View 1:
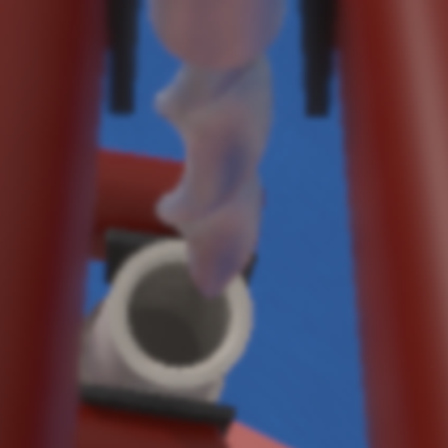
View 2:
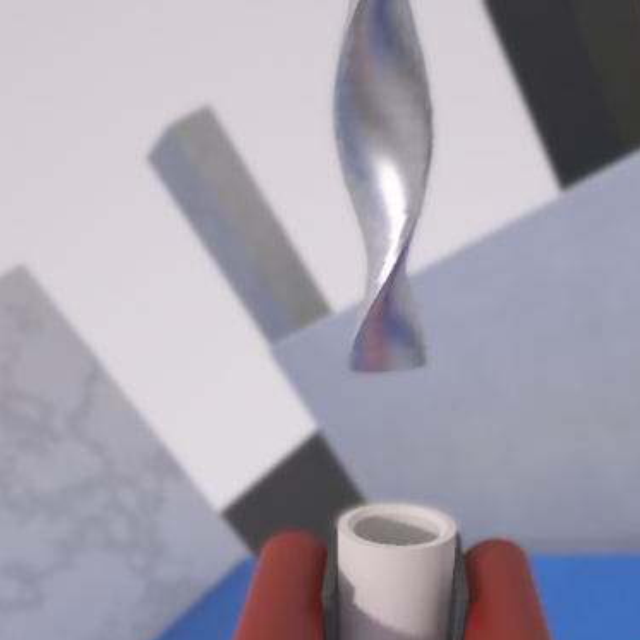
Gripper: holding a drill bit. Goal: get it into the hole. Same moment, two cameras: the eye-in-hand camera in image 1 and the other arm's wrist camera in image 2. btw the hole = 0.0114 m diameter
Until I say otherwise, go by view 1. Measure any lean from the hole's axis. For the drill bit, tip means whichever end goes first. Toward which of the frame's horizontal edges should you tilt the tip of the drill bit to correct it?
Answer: Toward the top edge
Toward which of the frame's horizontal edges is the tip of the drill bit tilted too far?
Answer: Toward the bottom edge
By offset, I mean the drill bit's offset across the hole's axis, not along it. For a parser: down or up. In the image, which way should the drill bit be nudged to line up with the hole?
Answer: down
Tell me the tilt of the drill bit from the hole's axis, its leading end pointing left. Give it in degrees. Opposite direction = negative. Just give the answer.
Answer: -8
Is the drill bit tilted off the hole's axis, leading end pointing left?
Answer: no
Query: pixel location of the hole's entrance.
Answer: (180, 312)
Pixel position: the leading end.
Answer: (208, 249)
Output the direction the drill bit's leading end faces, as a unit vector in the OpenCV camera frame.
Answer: [-0.03, 0.53, 0.85]
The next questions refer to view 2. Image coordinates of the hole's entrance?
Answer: (397, 524)
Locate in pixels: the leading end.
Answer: (388, 365)
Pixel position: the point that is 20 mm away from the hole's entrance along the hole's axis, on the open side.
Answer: (403, 364)
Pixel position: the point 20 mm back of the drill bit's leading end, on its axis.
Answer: (384, 160)
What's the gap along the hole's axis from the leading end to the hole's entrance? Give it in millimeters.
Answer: 20 mm
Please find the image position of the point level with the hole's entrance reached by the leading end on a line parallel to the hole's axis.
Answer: (384, 525)
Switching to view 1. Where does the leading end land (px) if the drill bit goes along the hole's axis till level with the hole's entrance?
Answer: (179, 296)
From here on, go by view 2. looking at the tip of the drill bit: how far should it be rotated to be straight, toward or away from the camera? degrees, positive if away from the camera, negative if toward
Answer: -9°
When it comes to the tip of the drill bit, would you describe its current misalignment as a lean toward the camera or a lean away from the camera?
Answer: Away
